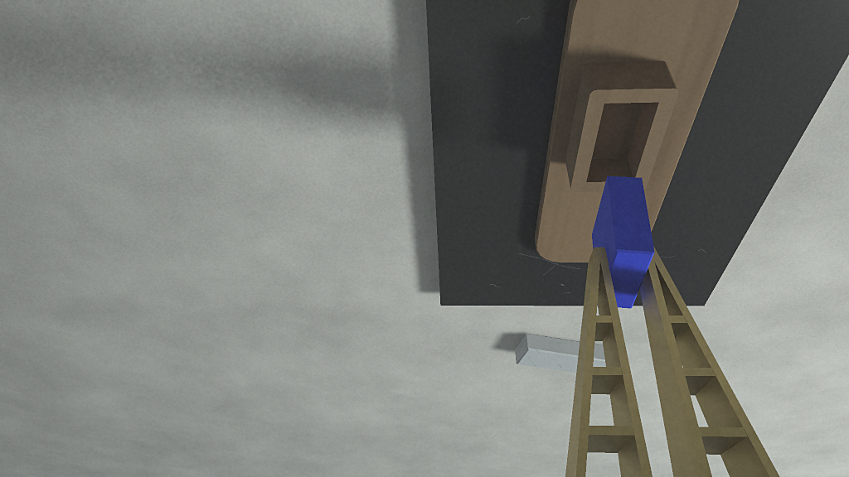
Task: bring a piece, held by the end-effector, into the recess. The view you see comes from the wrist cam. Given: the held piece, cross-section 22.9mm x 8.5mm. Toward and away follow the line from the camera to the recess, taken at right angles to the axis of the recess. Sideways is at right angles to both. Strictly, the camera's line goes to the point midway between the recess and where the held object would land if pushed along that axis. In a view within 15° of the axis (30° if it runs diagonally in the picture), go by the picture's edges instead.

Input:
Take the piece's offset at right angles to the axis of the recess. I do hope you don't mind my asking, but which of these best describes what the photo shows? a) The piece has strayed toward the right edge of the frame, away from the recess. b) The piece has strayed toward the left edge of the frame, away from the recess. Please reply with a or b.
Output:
b
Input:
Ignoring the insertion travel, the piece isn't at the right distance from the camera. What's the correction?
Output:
Bring it closer to the camera.
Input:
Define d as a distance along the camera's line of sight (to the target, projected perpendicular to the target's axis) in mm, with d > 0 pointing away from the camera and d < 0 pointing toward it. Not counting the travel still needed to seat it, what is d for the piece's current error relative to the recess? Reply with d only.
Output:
7.3
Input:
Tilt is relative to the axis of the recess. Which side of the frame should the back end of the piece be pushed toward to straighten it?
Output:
Right
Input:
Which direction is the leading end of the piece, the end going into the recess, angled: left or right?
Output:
right
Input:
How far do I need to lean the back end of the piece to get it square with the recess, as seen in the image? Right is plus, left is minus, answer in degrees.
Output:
4.9°
